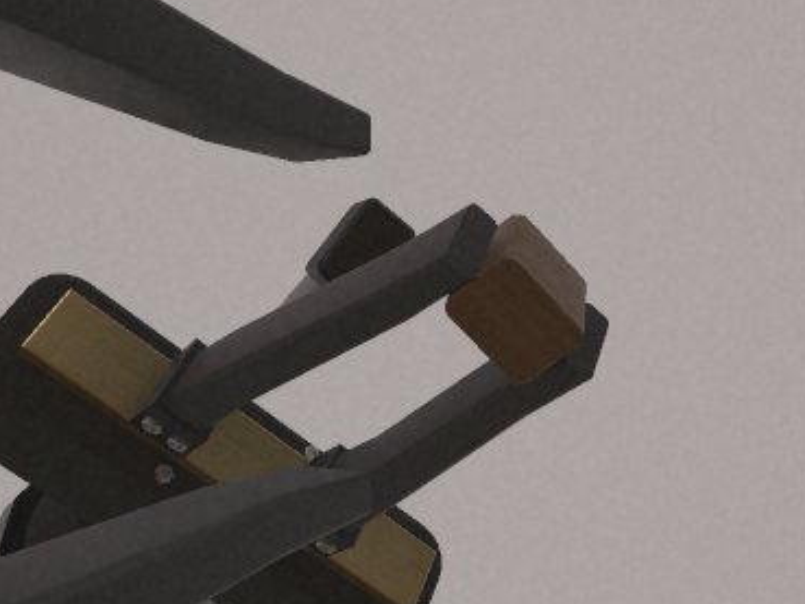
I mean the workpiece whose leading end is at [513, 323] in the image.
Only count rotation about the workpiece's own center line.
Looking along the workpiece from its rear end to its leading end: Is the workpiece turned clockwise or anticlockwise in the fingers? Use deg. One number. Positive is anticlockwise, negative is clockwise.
4
